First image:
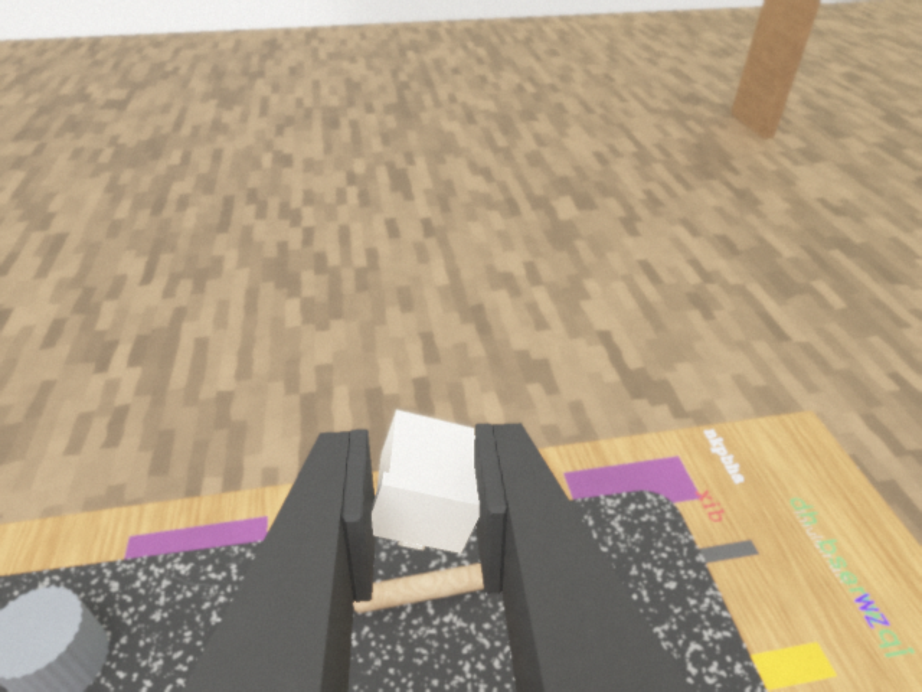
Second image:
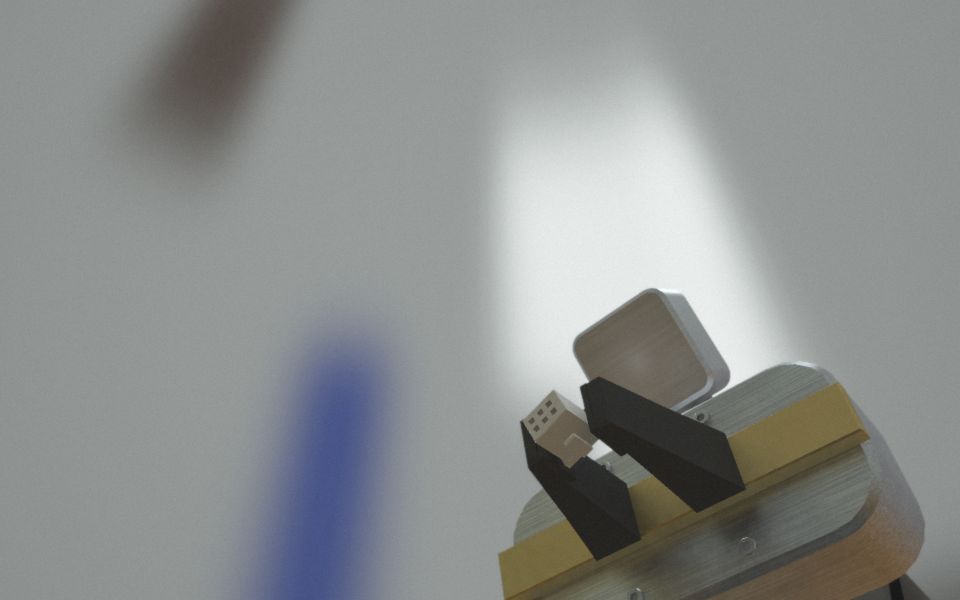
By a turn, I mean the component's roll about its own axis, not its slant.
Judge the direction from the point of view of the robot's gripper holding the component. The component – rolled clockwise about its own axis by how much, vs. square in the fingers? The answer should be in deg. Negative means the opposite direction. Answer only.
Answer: 17.8
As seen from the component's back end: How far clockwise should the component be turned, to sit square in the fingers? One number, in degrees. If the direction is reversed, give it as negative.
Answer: -17.8
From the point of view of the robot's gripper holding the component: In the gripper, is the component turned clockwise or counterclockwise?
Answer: clockwise
